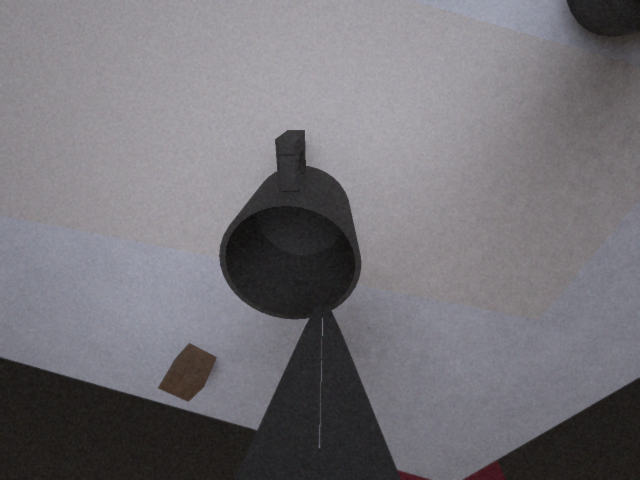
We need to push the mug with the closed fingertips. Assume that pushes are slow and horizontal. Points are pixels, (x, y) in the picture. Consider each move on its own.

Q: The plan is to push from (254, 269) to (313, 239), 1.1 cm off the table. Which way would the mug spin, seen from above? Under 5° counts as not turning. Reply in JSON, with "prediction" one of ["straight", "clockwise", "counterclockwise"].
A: {"prediction": "counterclockwise"}

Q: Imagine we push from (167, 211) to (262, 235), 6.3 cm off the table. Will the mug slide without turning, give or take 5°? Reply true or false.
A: true

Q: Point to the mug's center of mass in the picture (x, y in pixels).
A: (297, 224)

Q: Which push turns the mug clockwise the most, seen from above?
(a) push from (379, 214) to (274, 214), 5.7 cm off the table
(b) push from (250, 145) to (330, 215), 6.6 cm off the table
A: (b)
